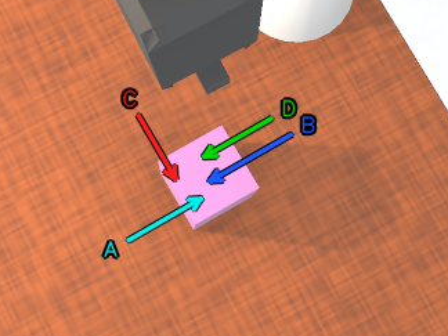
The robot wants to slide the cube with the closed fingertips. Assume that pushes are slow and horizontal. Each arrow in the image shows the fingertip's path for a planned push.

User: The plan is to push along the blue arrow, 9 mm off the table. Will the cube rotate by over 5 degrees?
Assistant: No.
